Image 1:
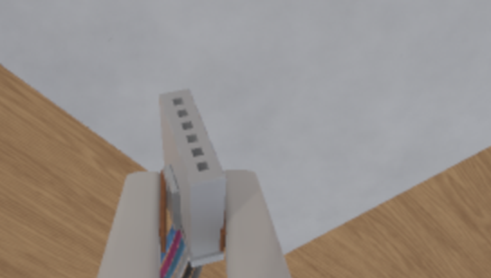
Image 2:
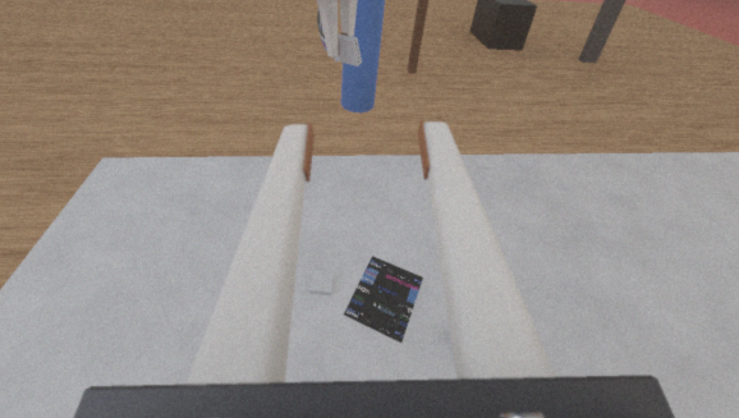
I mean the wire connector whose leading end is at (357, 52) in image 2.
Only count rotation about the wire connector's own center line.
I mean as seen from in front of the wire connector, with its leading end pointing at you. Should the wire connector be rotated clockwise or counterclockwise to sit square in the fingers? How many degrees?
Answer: Clockwise, 14 deg
